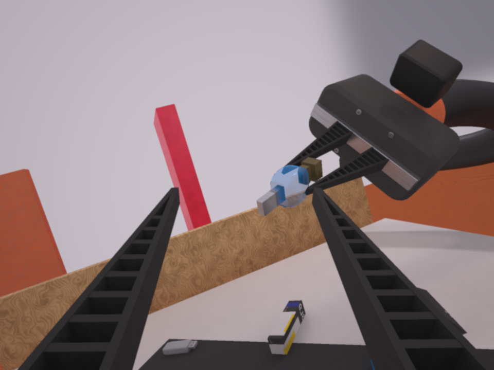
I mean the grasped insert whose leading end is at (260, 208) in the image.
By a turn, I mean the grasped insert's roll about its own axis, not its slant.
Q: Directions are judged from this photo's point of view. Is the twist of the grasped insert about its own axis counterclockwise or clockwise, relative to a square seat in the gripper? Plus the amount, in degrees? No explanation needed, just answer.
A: counterclockwise, 29 degrees
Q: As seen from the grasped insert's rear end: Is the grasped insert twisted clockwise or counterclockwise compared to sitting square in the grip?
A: clockwise
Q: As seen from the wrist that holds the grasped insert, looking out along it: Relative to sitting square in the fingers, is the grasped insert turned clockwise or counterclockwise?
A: clockwise
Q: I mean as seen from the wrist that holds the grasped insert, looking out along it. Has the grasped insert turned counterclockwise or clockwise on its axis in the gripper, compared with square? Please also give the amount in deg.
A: clockwise, 29 degrees
